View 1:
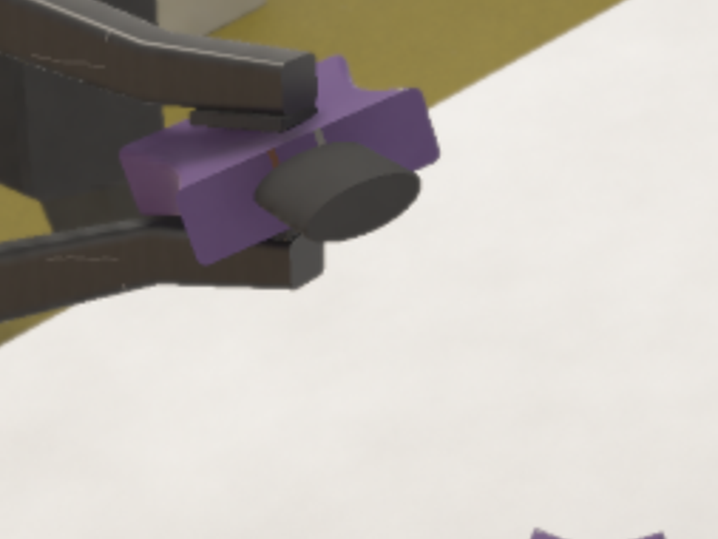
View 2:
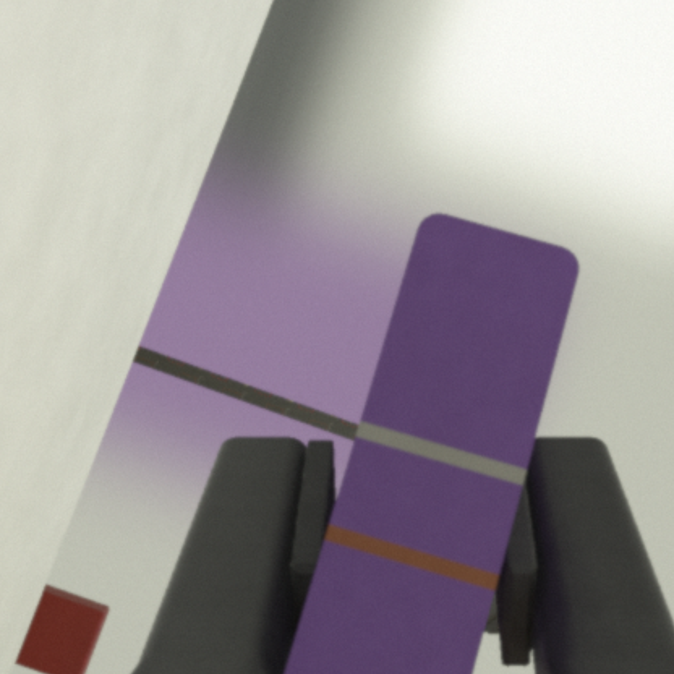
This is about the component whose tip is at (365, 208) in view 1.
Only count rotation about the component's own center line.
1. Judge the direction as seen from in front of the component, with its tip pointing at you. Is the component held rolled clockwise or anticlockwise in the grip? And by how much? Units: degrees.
Anticlockwise, 16 degrees
